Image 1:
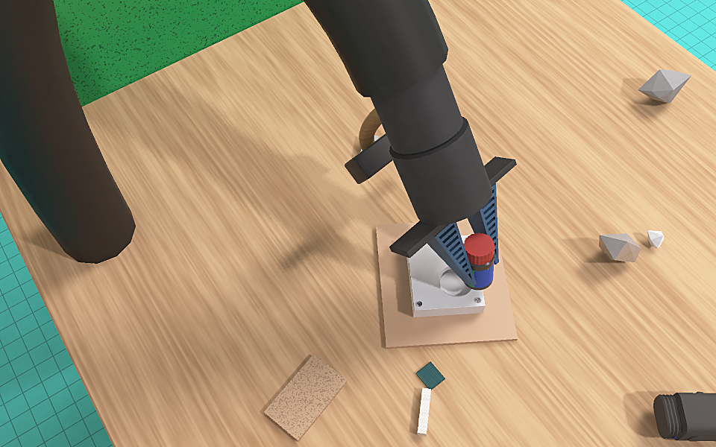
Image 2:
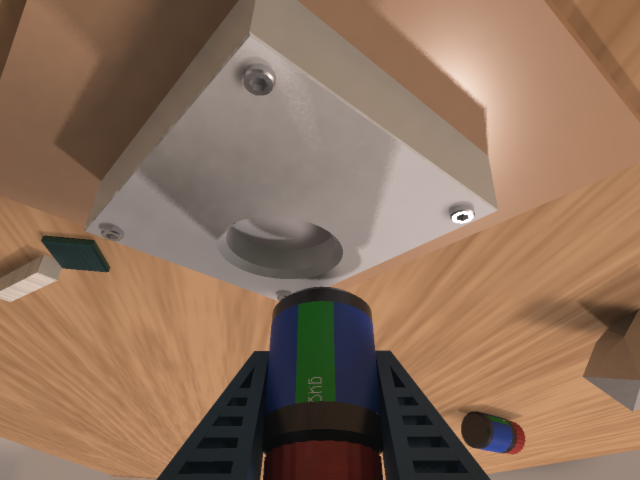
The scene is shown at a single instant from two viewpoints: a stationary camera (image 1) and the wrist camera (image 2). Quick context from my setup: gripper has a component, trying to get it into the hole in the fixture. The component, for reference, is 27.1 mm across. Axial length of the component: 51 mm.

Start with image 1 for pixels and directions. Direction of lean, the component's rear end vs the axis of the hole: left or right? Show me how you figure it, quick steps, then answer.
Leading end at [477, 279]
50 mm back along its center line: [478, 244]
If it were straight, that would be at [485, 252]
The difference has a component of 8.0 px left
At about 1.2 px/mm, that's 8.0 / 1.2 = 6.7 mm
Its rear end leans asin(6.7 / 50) = 8° that way, so its leading end points right
Final answer: Left

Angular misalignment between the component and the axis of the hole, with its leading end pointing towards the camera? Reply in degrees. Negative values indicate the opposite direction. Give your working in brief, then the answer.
If it were straight, the component would be seen about 28° from end-on
It's seen about 36° from end-on
Its rear end leans 36 - 28 = 8° farther from the camera, so its leading end points closer to the camera
Final answer: 8

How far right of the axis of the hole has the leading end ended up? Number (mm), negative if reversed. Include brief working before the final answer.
Leading end at [477, 279], hole at [455, 281]
Gap along the axis ≈ 9.7 mm
Pushed straight in, it lands at [476, 283]
Its miss has a component of 20.8 px right
Scale that way ≈ 1.1 px/mm
Offset = 20.8 / 1.1 = 18.9 mm
Final answer: 18.9
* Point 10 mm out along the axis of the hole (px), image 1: [456, 276]
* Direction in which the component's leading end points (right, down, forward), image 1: [0.12, 0.65, 0.75]
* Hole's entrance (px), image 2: [280, 251]
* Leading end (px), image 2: [322, 311]
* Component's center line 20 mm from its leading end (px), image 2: [322, 380]
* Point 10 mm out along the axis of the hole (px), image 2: [276, 286]
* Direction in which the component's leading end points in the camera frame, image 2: [0.00, -0.75, 0.66]
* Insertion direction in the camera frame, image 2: [0.04, -0.86, 0.51]
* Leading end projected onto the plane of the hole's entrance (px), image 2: [323, 279]

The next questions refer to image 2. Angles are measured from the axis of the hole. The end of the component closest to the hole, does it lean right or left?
It leans left.

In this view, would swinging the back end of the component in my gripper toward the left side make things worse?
No

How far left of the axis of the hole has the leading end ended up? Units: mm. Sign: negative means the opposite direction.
-12.2

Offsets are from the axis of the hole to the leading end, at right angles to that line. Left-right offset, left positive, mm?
-12.2 mm
